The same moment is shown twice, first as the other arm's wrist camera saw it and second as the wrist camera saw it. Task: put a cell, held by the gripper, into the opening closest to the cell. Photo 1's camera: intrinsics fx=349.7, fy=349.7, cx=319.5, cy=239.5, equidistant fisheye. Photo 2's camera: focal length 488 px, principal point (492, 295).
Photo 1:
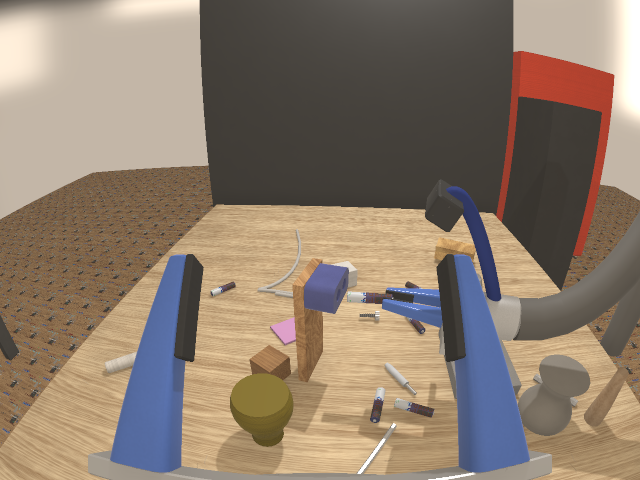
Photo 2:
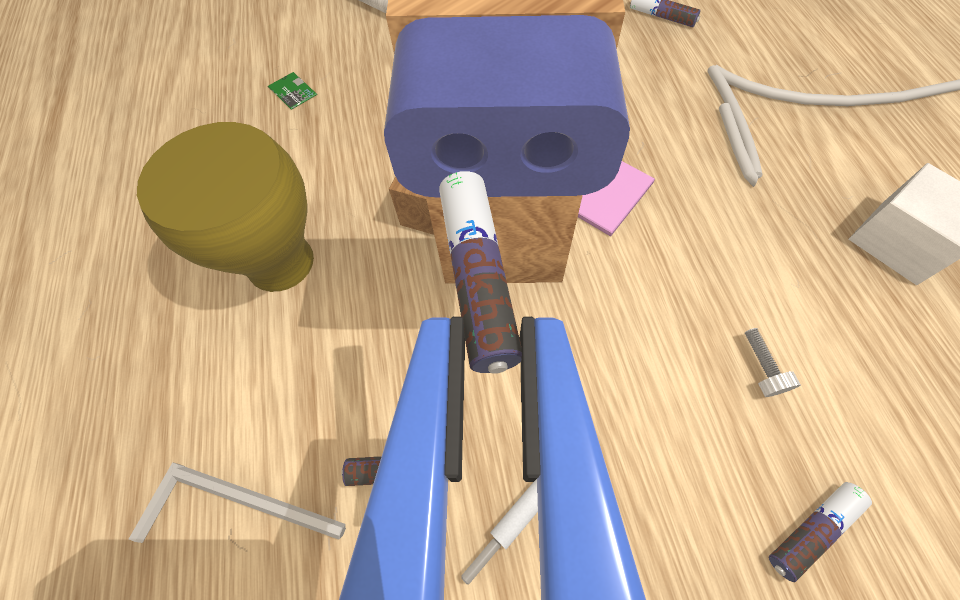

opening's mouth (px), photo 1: (338, 295)
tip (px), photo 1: (347, 296)
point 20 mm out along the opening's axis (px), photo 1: (358, 298)
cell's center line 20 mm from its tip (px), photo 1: (367, 298)
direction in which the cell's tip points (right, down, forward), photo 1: [-0.99, -0.05, 0.14]
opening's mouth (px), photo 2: (459, 154)
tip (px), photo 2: (461, 185)
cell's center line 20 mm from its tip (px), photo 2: (476, 258)
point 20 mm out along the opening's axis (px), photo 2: (456, 224)
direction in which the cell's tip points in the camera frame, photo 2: [-0.18, -0.88, 0.45]
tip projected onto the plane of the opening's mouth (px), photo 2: (462, 156)
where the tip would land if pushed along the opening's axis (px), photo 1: (338, 295)

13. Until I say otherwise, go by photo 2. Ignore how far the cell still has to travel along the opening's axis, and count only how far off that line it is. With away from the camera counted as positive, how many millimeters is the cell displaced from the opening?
1 mm

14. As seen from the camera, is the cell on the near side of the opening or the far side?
far

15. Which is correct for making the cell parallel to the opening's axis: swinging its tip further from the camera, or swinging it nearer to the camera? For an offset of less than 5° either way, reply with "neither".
neither

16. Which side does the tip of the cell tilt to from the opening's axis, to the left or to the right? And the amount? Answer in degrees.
left, 10°

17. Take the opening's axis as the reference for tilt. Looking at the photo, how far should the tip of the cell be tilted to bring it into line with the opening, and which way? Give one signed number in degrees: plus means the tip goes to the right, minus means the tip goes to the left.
10°
